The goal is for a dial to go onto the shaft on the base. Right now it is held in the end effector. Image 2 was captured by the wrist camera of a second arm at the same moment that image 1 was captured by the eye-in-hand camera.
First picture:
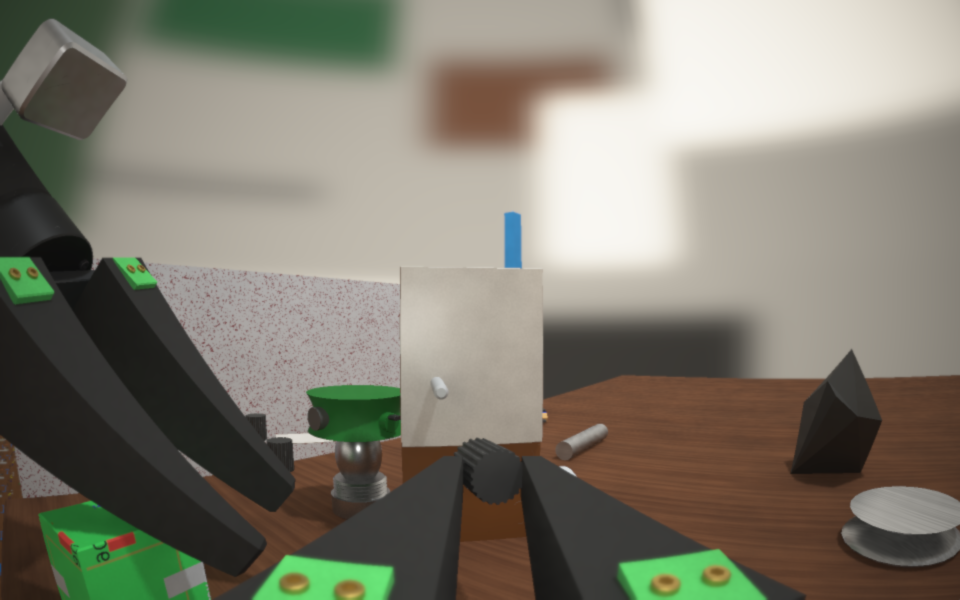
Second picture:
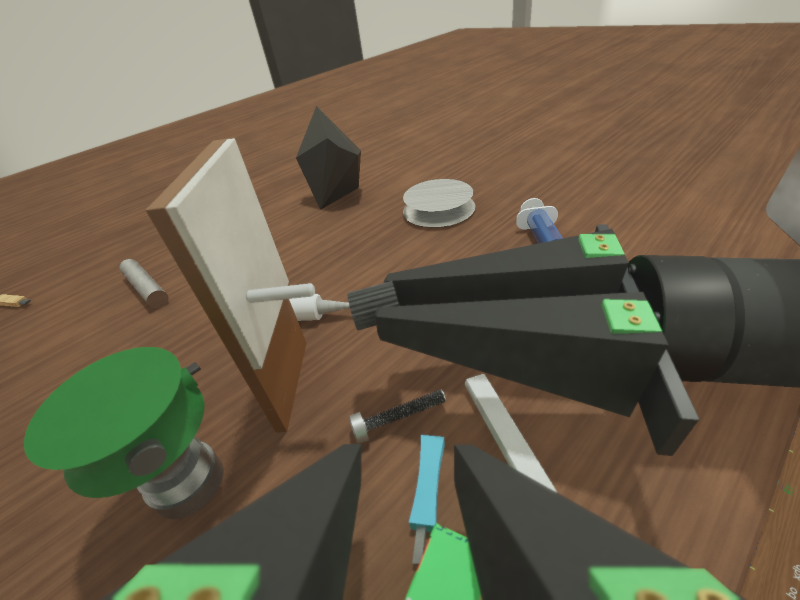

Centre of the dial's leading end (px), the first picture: (476, 462)
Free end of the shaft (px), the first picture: (441, 392)
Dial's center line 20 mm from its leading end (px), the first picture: (495, 475)
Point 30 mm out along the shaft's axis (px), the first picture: (448, 405)
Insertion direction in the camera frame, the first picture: [-0.15, 0.05, 0.99]
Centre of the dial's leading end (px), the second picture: (352, 311)
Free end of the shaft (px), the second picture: (313, 289)
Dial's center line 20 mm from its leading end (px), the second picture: (390, 301)
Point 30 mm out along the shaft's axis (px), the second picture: (380, 282)
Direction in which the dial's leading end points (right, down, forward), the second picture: [-0.97, 0.26, -0.02]
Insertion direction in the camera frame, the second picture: [-0.99, 0.10, 0.08]
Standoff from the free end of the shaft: 1.2 cm
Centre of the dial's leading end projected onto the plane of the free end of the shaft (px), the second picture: (330, 314)
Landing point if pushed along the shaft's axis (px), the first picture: (472, 454)
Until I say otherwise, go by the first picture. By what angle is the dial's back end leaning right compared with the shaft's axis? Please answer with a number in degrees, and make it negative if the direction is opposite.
10
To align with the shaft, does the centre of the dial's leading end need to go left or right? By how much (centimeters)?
Left, 1.2 cm
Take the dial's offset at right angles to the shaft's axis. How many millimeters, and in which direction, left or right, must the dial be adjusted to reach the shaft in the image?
12 mm, left
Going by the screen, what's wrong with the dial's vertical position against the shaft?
It's low
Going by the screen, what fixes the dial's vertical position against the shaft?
Bring it higher
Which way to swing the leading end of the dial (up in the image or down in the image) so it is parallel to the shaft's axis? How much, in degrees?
Up, 3 deg
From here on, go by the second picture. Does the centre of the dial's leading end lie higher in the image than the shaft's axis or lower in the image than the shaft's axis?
Lower
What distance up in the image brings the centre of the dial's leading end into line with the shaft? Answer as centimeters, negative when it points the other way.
1.2
